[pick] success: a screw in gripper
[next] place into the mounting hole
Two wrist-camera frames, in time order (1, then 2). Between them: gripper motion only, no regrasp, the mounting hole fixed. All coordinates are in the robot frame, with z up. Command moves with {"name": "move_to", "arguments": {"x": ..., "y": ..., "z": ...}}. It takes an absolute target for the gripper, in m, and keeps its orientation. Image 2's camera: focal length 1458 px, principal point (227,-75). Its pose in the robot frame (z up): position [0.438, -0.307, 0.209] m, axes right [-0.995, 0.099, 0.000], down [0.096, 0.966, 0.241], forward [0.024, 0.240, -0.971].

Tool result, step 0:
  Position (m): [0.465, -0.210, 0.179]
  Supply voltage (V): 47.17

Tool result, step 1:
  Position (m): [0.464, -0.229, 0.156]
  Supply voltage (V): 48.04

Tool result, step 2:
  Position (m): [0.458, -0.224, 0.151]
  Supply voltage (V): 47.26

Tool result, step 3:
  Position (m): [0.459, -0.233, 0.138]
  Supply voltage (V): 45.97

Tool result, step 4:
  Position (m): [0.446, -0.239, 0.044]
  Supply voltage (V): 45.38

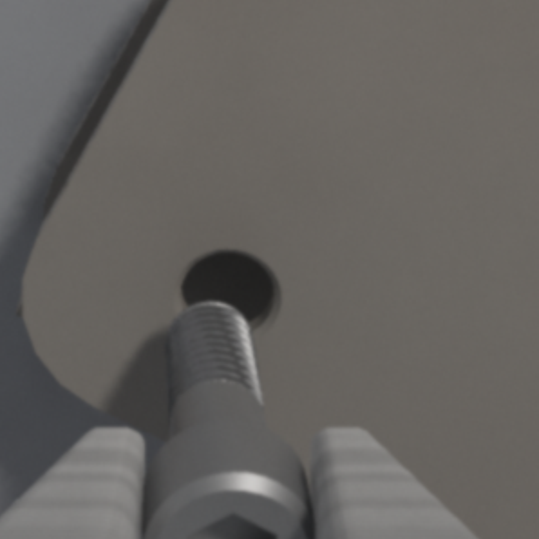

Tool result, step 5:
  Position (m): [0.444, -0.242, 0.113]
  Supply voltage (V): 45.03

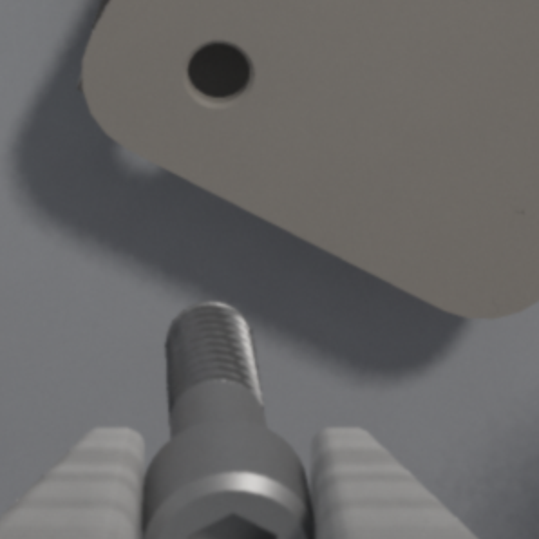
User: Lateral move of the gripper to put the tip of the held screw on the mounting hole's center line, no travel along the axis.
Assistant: {"name": "move_to", "arguments": {"x": 0.444, "y": -0.241, "z": 0.113}}
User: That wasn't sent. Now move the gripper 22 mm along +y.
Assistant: {"name": "move_to", "arguments": {"x": 0.444, "y": -0.220, "z": 0.113}}
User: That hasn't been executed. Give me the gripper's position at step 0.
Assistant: [0.465, -0.210, 0.179]
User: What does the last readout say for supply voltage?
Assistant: 45.03 V
